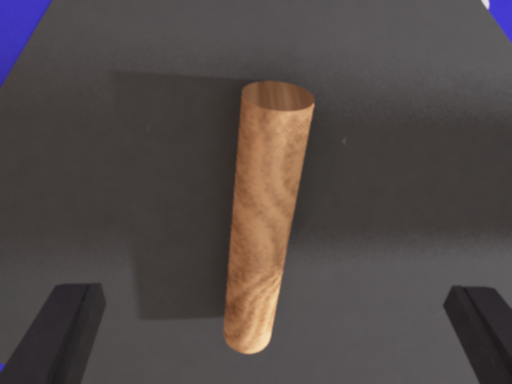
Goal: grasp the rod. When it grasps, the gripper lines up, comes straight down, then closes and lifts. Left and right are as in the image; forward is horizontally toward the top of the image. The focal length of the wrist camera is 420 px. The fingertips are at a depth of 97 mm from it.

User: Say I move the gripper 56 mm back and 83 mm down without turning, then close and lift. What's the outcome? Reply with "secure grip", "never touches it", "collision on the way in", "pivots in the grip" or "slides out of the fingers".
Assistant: secure grip

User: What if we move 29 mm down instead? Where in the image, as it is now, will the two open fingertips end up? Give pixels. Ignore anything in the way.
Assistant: (131, 211) and (407, 216)

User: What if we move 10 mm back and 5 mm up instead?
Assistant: (108, 339) and (443, 339)
